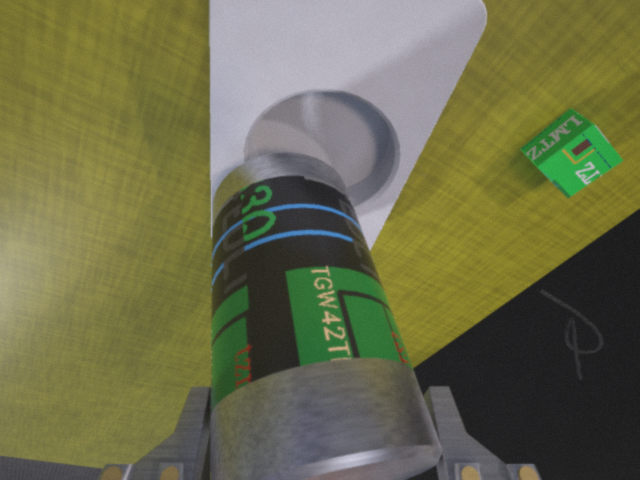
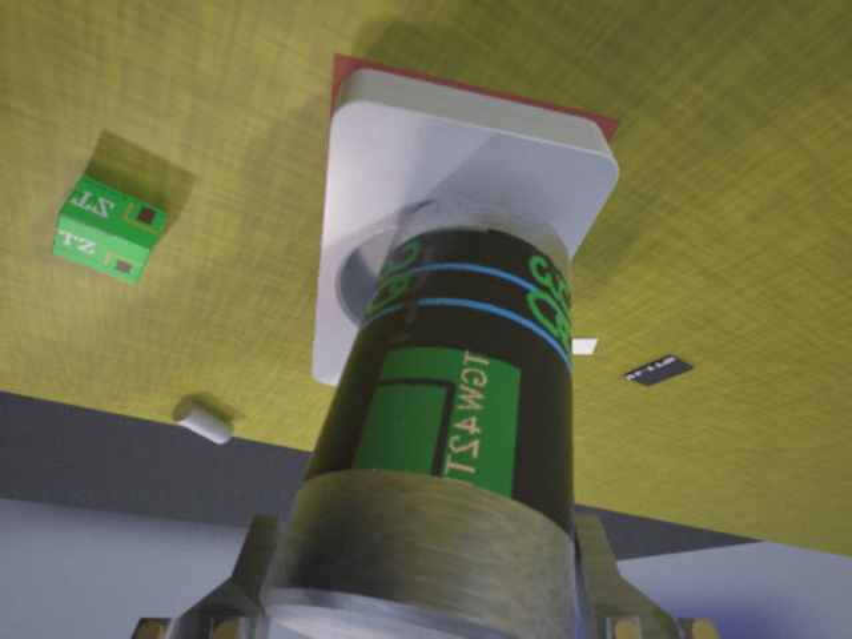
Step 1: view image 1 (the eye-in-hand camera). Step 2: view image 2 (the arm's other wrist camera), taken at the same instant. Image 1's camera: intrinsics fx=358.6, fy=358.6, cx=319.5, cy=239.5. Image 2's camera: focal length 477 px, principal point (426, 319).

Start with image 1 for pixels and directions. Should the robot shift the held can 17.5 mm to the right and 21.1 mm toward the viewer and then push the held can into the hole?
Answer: Not yet. Swing the held can's tail end 11 degrees to the left, pivoting on its leading end. Then make that move, and push it straight in.
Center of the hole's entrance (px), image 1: (321, 164)
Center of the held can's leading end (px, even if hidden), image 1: (281, 206)
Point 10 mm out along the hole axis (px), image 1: (322, 178)
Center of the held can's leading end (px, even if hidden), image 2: (477, 269)
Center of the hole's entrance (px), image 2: (423, 294)
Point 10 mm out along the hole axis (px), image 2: (423, 312)
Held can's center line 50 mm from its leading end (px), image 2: (456, 385)
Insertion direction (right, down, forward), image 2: [0.00, -0.75, 0.66]
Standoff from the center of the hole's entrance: 7.0 mm
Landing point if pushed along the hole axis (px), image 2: (475, 256)
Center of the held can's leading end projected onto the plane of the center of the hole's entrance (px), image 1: (282, 196)
